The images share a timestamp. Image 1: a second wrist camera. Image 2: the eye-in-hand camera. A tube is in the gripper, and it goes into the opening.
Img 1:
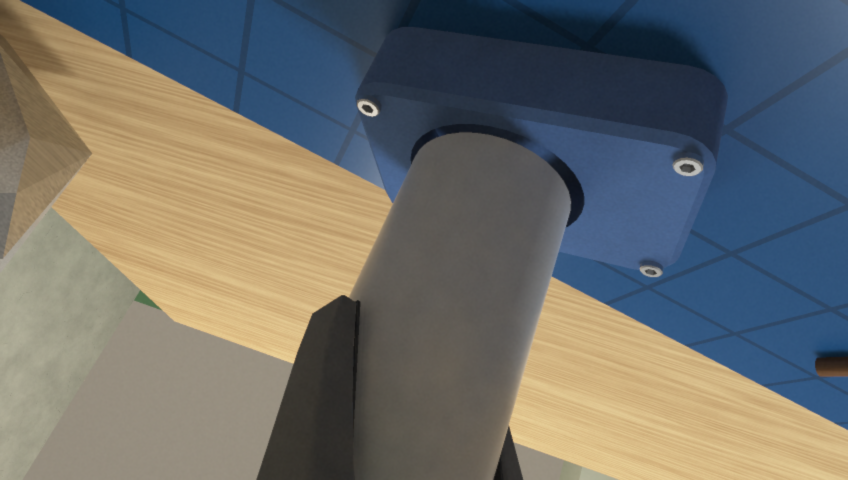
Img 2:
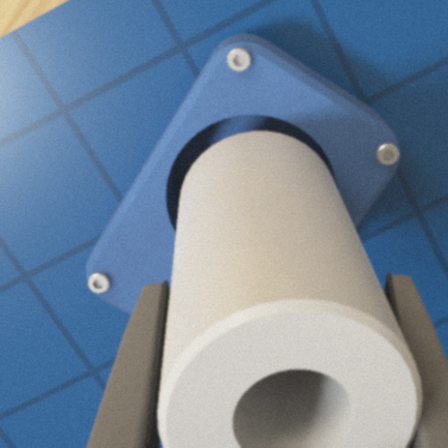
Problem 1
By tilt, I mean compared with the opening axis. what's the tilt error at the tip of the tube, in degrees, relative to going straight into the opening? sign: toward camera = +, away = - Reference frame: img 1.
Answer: -4.4°
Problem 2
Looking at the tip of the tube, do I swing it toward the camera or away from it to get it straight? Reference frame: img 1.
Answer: Toward
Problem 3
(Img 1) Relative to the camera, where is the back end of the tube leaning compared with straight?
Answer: Toward the camera
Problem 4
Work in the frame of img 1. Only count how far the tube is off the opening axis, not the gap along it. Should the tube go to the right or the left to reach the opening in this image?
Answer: The right
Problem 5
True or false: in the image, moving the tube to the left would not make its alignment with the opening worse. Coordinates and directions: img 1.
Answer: False
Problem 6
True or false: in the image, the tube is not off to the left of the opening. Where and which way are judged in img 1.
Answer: False
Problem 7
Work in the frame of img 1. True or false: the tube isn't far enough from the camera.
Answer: True
